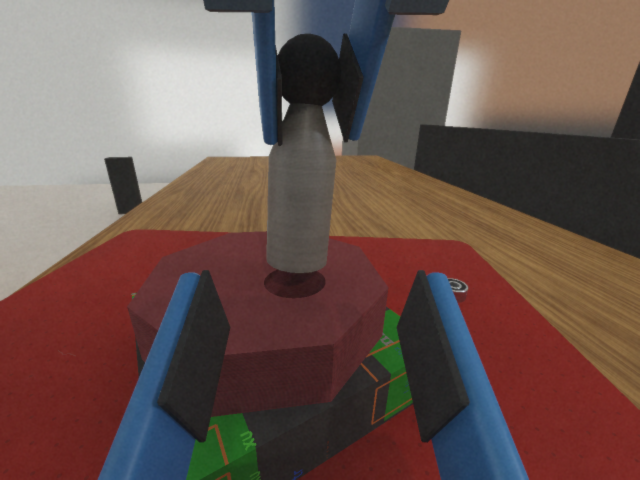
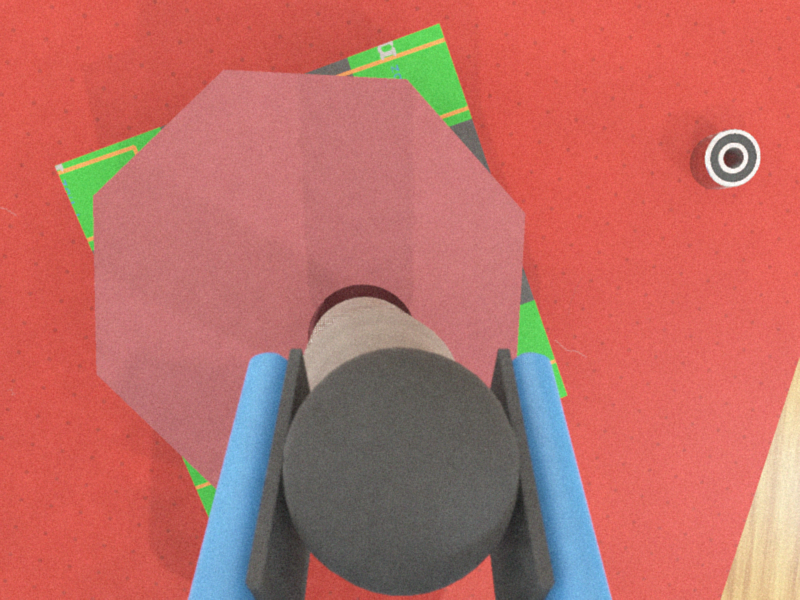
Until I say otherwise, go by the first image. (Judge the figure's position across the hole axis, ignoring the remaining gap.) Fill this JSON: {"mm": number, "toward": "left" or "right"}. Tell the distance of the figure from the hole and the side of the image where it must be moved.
{"mm": 1.0, "toward": "left"}
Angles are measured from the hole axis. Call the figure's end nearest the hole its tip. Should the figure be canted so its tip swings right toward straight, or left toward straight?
Right
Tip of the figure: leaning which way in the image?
Left
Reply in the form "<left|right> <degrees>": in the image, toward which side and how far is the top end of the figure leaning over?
right 3.7
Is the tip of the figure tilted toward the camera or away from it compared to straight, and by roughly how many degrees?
Toward the camera, 2.9°
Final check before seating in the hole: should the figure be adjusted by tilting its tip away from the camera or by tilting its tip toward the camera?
It should be adjusted by tilting its tip 2.9° away from the camera.
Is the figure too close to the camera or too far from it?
Too close
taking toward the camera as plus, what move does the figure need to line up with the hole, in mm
-1.3 mm
